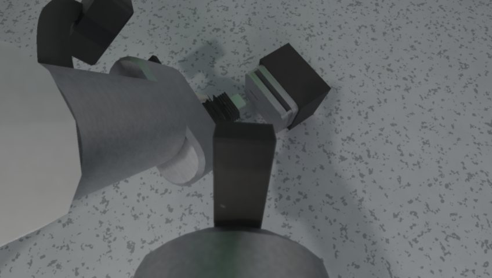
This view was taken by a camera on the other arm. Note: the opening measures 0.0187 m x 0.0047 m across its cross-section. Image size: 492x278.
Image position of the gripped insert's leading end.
(242, 99)

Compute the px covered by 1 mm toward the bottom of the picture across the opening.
0.8

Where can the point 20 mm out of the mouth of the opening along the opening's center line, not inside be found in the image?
(240, 102)

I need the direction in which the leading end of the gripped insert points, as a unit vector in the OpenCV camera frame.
[0.82, -0.55, 0.19]

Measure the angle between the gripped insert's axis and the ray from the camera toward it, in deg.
75

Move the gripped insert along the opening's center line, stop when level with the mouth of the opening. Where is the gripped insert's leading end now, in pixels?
(253, 92)

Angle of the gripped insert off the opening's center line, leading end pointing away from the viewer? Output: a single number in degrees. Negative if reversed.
0

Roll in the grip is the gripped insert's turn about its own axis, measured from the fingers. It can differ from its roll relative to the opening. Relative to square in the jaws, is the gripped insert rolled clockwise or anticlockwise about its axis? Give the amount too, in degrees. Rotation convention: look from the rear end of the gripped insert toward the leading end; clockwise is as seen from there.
Can't tell exactly from this view: somewhere between 5° clockwise and 27° anticlockwise. A closer look or another angle would help.

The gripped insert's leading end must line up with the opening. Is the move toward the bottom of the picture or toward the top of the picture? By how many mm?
3 mm down

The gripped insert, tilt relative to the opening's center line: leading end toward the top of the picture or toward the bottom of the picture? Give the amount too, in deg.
0°

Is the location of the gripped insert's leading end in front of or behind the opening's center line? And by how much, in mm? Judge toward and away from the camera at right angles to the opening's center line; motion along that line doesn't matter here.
Can't tell exactly from this view: probably between 10 mm in front and 7 mm behind. I'd look again from closer, or from another side.

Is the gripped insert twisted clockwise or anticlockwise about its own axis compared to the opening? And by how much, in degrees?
Unclear from this view: somewhere between 10° clockwise and 22° anticlockwise. A closer look or another angle would help.
